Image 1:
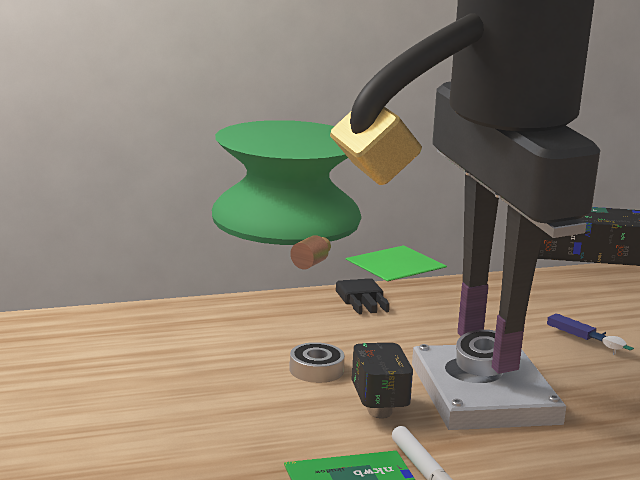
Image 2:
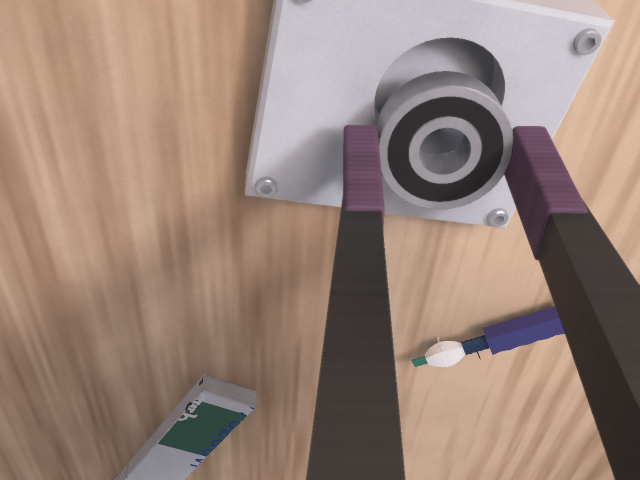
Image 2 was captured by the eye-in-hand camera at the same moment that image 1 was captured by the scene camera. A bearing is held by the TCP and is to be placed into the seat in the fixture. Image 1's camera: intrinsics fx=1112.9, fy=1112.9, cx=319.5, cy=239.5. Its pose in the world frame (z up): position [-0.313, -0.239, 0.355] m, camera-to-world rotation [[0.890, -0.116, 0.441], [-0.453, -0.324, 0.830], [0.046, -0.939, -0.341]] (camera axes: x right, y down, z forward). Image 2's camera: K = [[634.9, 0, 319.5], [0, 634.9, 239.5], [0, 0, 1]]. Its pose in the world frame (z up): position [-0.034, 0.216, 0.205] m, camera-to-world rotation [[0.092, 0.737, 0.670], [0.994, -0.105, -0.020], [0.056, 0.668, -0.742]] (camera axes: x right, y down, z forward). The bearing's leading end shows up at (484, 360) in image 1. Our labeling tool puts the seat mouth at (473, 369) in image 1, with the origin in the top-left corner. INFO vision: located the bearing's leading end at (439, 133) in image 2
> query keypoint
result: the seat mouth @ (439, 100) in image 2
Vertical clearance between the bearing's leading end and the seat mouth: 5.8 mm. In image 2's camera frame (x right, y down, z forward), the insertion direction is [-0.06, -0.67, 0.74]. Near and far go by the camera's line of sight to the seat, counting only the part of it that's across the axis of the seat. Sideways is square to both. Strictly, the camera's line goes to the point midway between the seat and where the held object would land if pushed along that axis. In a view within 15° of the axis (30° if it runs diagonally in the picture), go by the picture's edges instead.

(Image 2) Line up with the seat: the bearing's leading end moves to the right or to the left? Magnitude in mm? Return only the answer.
3.0 mm right
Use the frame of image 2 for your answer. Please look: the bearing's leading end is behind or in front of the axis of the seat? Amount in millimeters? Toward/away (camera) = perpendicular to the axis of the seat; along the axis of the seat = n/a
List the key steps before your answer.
Image 2: leading end at (439, 133), seat at (439, 100)
Image 1: leading end at (484, 360), seat at (473, 369)
Let g be the gap along the axis, d the offset away from image 2's camera, and s the offset to the right in image 2
s ≈ -3.0 mm
In image 2 it looks 8.1 mm out along the axis: 0.54 g + 0.84 d + 0.01 s = 8.1
In image 1 it looks 6.6 mm out along the axis: 0.9 g + 0.36 d + 0.24 s = 6.6
Solving: g = 5.7 mm, d = 6.0 mm
Answer: 6.0 mm behind
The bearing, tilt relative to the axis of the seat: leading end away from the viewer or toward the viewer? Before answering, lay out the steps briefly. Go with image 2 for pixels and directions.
Leading end at (439, 133)
10 mm back along its center line: (444, 149)
If it were straight, that would be at (447, 155)
The difference has a component of 5.9 px toward the viewer
At about 3.2 px/mm, that's 5.9 / 3.2 = 1.8 mm
Its back end leans asin(1.8 / 10) = 10° that way, so its leading end points away from the viewer
Answer: Away
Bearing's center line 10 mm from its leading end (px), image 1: (484, 346)
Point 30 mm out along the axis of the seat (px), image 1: (478, 324)
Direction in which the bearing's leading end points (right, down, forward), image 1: [0.07, 0.88, 0.47]
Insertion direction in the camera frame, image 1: [-0.05, 0.94, 0.34]
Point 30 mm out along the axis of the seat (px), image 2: (465, 166)
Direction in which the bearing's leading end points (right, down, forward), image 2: [0.04, -0.54, 0.84]
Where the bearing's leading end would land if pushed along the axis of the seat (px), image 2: (435, 122)
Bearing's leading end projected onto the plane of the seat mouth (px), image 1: (483, 368)
